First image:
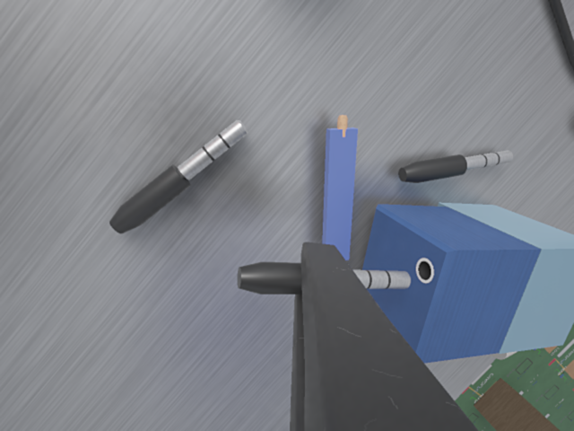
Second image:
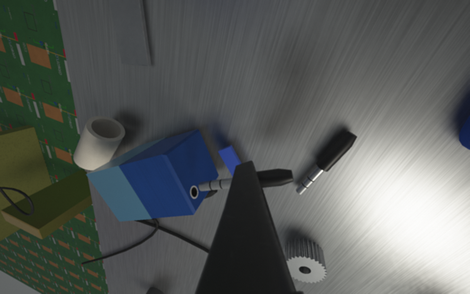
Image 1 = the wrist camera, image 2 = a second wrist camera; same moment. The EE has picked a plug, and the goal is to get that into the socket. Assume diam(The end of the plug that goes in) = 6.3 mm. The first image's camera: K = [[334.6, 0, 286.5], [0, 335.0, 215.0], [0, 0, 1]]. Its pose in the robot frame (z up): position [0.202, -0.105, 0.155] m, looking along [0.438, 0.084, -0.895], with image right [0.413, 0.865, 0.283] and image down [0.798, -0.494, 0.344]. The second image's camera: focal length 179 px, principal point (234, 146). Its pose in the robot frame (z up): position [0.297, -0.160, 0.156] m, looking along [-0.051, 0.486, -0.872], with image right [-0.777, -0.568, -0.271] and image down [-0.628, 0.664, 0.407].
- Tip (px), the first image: (406, 280)
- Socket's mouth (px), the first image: (424, 270)
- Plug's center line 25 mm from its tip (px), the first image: (345, 279)
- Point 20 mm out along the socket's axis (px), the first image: (377, 272)
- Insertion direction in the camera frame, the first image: [0.95, 0.02, 0.31]
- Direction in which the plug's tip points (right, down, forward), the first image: [0.95, 0.07, 0.31]
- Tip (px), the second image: (200, 186)
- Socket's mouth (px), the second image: (194, 192)
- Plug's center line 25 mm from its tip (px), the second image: (233, 182)
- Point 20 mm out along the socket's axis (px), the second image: (218, 188)
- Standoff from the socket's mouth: 6.7 mm
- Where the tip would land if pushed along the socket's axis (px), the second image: (192, 187)
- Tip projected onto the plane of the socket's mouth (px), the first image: (422, 279)

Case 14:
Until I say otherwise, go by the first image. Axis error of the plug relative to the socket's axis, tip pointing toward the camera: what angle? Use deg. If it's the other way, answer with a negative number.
-1

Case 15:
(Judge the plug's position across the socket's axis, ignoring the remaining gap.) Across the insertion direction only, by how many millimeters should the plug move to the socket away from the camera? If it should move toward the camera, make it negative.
-1.9 mm

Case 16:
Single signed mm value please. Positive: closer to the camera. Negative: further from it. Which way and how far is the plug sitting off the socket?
-1.9

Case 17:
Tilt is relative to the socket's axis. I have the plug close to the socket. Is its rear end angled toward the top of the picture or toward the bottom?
Top

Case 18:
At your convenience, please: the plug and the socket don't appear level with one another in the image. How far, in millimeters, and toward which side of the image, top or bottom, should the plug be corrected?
Toward the top, 3.1 mm

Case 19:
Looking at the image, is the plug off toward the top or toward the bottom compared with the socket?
It's off toward the bottom of the image.
